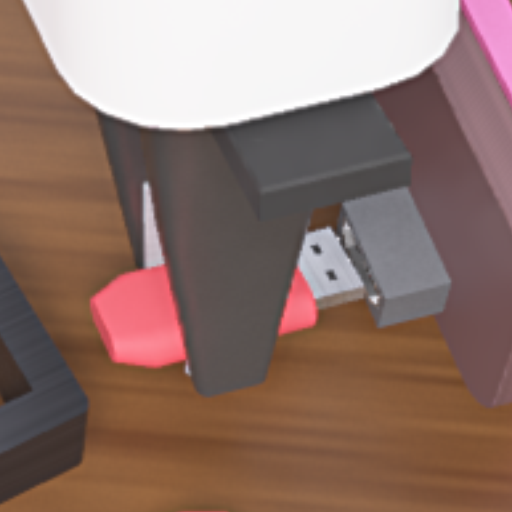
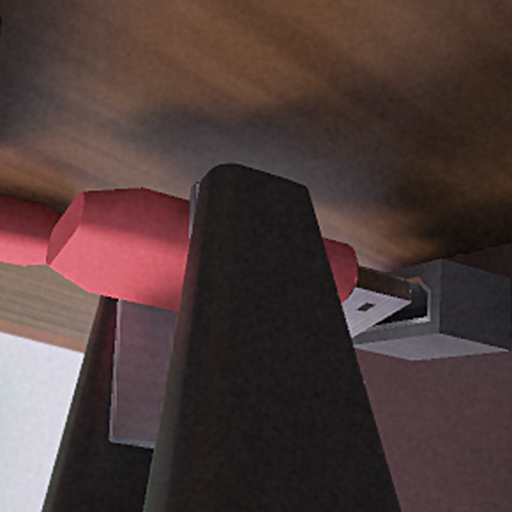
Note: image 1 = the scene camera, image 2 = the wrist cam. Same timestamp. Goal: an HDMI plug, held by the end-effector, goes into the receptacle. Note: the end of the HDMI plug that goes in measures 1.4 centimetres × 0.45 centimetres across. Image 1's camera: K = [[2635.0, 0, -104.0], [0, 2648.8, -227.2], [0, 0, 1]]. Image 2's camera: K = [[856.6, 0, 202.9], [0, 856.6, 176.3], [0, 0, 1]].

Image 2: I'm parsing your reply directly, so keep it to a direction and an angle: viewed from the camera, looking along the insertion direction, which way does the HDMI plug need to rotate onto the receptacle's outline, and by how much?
clockwise 15°

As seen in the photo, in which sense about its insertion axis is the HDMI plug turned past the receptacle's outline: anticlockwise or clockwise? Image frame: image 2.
anticlockwise

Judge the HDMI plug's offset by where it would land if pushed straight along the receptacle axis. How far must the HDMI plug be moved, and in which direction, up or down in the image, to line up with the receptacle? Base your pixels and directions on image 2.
0.7 mm up

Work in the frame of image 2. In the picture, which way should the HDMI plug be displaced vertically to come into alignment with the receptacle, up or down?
Up
